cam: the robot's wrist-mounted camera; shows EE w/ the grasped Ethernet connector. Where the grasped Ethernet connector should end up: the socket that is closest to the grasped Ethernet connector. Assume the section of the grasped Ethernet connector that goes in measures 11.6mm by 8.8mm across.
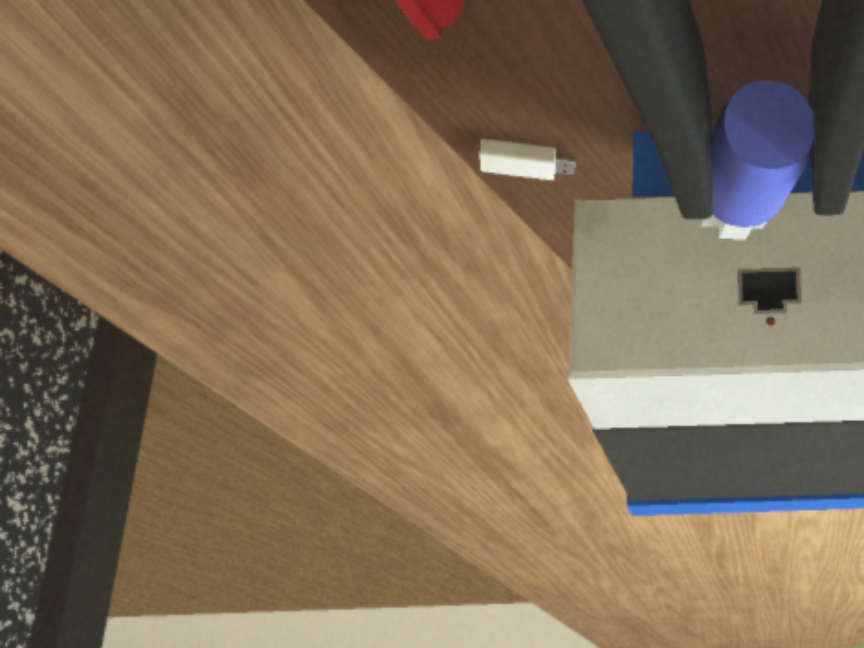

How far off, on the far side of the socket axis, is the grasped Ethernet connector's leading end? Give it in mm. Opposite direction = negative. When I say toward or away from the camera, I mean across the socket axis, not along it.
-0.4
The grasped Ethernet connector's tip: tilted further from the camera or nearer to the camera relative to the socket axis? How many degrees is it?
Further, 18 degrees
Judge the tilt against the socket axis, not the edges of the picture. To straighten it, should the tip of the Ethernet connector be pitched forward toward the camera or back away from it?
The tip should be pitched forward toward the camera.
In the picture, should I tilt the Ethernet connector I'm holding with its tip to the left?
No
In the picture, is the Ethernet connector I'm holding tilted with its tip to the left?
Yes
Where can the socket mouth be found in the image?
(769, 286)
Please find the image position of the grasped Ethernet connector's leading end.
(732, 210)
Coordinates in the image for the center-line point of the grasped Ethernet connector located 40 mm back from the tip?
(764, 138)
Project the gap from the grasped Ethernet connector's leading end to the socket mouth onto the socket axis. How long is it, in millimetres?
31.1 mm
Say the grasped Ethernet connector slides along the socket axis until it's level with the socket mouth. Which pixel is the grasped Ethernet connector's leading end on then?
(739, 289)
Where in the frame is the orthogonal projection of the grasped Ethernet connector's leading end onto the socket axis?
(767, 206)
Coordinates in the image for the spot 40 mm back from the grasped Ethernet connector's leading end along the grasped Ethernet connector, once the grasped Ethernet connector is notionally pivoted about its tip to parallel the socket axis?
(719, 60)
